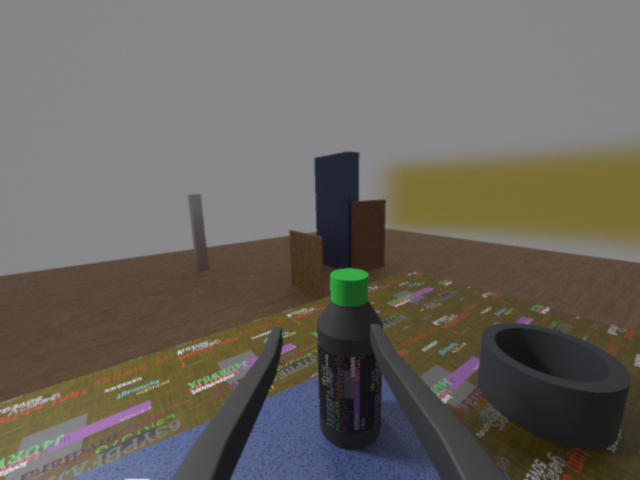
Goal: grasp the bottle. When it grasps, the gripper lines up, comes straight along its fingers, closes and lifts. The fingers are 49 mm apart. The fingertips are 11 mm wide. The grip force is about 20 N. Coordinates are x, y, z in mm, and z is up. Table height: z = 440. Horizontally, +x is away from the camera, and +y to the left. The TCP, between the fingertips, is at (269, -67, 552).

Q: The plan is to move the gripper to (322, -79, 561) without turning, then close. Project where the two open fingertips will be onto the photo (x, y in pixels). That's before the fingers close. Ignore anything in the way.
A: (307, 285) and (372, 284)

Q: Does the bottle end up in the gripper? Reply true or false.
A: true

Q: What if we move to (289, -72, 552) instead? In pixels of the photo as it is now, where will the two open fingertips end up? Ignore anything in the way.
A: (293, 318) and (371, 316)

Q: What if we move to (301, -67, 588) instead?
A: (286, 258) and (361, 256)
